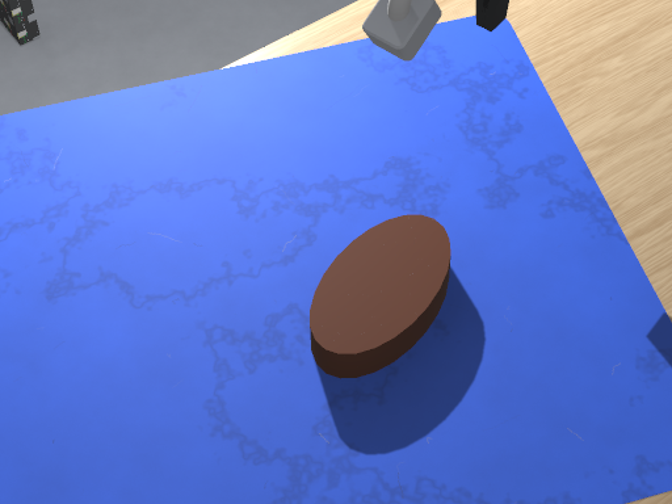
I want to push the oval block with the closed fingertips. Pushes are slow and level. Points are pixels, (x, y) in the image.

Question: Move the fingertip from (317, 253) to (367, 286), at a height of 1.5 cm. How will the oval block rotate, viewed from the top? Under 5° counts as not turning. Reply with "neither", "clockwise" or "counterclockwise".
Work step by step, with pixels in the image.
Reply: In the image, it goes mostly right.
The center of mass is at (381, 294).
The push's line passes through the center of mass.
Pushing right, through the center of mass, slides it with almost no turn.
Answer: neither
